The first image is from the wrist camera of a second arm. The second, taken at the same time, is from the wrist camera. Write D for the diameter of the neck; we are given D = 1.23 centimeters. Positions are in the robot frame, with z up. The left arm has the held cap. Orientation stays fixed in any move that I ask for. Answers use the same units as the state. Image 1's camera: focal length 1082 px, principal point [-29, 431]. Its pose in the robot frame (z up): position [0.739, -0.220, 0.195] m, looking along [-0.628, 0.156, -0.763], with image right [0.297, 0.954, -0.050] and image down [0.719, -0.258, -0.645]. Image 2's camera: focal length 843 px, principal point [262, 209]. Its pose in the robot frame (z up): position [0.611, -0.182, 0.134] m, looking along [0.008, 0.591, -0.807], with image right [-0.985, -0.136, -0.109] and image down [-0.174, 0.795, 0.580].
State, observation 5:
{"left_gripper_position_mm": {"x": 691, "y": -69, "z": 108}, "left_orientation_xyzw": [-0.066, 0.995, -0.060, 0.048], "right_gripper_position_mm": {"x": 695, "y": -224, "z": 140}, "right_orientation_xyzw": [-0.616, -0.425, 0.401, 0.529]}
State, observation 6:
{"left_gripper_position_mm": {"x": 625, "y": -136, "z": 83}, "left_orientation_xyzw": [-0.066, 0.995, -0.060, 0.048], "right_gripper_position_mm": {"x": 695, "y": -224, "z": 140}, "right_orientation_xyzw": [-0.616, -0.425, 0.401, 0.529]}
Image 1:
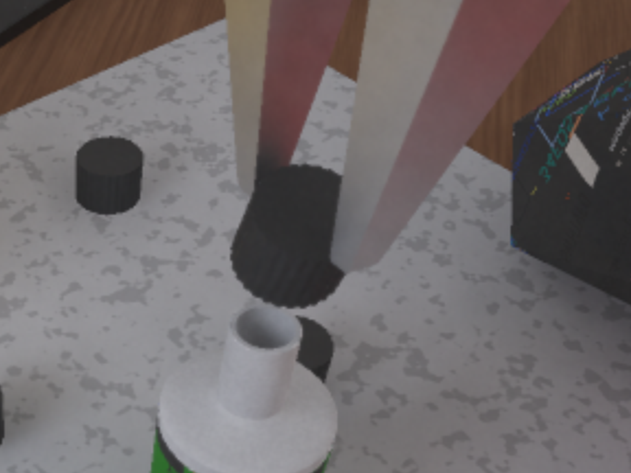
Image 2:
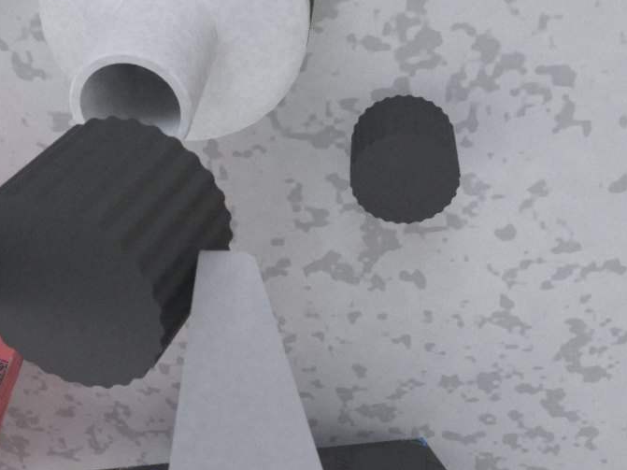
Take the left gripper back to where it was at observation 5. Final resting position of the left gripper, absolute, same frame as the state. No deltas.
{"x": 691, "y": -69, "z": 108}
